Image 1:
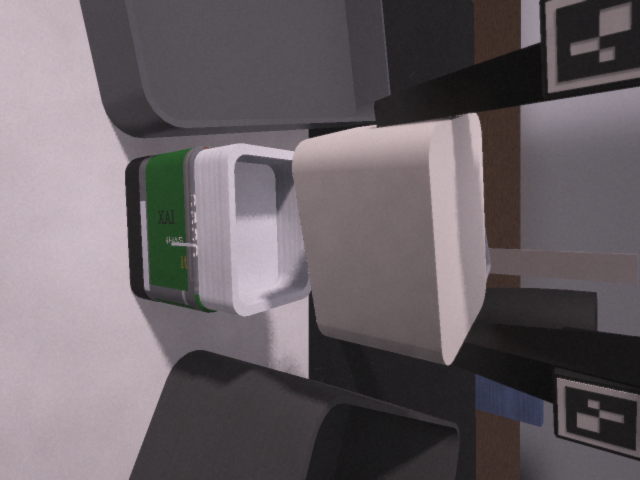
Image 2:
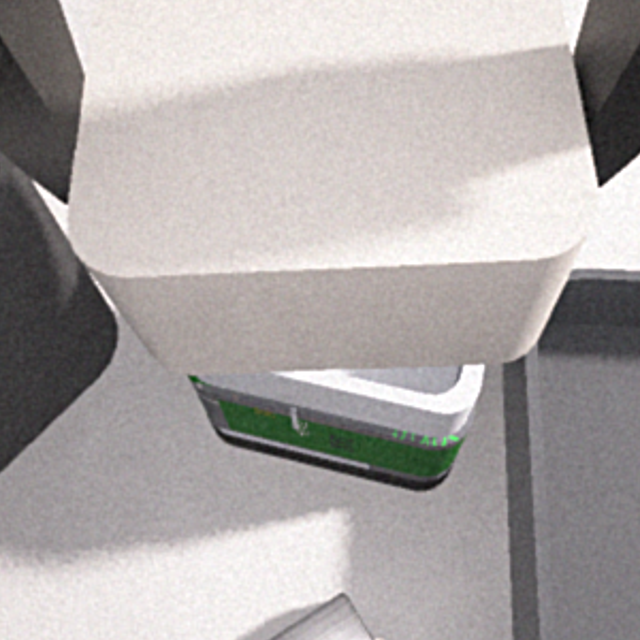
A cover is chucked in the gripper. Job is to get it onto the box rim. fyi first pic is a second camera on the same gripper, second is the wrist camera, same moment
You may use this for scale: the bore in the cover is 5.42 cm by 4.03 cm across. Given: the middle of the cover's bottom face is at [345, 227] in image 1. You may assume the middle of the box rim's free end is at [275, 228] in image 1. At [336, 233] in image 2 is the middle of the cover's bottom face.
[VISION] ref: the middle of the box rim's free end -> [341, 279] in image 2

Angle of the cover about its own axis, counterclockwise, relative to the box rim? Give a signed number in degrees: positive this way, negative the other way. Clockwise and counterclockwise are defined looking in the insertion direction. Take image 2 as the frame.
15

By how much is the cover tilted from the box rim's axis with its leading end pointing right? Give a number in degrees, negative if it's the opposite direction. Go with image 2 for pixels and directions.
2

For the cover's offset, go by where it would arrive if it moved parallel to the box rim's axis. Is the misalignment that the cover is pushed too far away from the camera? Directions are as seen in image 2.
No
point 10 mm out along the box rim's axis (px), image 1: [298, 228]
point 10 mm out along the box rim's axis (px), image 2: [341, 254]
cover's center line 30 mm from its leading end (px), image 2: [325, 120]
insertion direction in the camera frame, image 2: [0.06, 0.47, 0.88]
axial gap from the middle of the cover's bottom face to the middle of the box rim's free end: 25 mm
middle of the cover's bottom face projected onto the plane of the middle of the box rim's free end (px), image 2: [337, 299]
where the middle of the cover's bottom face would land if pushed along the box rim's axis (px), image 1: [283, 227]
